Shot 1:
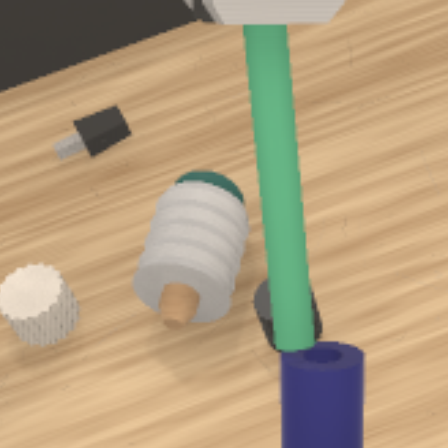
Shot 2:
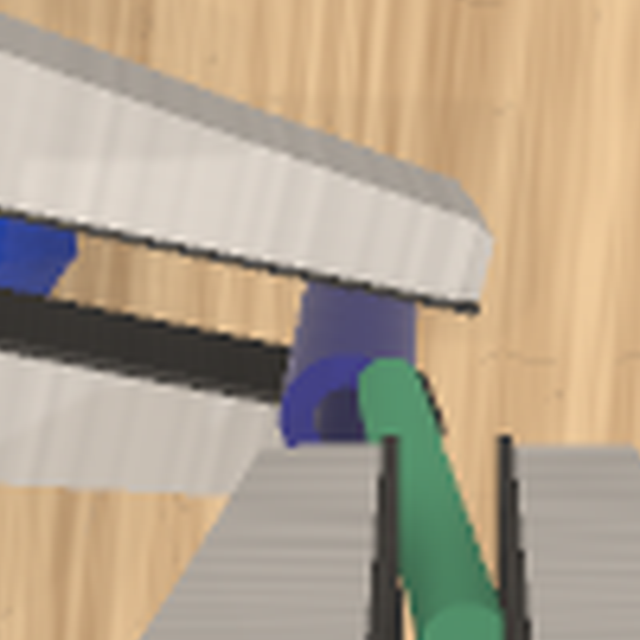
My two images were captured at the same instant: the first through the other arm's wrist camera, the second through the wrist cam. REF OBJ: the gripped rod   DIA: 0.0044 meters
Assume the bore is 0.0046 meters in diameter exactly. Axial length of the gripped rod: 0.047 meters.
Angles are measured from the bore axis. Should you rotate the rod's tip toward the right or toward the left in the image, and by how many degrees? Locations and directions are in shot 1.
Toward the left, 4.7°
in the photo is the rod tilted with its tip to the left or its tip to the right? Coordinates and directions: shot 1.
right
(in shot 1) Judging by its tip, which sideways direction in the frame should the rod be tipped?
Left
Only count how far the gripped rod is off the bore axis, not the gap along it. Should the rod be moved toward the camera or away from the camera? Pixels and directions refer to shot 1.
toward the camera
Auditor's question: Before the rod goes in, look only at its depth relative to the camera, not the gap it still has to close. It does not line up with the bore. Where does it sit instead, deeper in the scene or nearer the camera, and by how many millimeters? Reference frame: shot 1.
Deeper in the scene, 2 mm
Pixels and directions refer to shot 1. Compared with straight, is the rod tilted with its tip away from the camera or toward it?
It's tilted with its tip toward the camera.
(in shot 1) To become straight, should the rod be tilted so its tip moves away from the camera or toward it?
It should be tilted so its tip moves away from the camera.
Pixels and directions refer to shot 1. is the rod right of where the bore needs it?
no
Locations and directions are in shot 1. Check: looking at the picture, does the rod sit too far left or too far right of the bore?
Too far left
